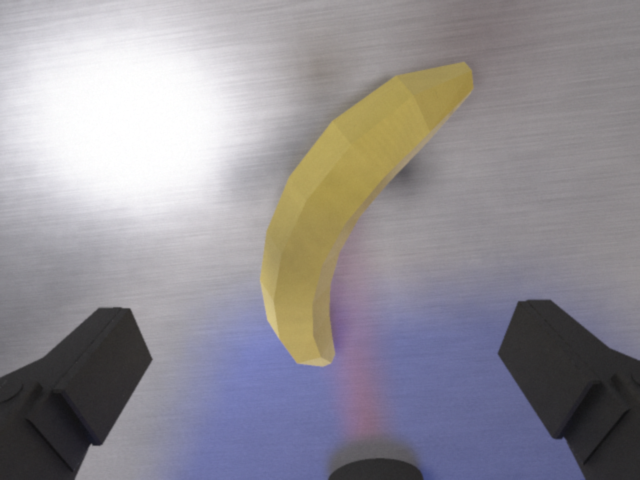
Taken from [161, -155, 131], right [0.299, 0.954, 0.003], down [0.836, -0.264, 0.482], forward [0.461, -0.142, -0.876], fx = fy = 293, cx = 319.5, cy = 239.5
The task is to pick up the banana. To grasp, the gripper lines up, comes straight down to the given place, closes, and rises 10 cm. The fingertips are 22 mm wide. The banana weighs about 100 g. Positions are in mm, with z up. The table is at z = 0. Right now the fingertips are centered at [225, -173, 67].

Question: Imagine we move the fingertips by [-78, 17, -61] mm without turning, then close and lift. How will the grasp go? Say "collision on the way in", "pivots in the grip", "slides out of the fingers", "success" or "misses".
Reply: collision on the way in

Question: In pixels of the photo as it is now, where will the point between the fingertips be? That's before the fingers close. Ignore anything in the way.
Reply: [302, 37]

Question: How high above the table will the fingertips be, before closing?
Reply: 6 mm
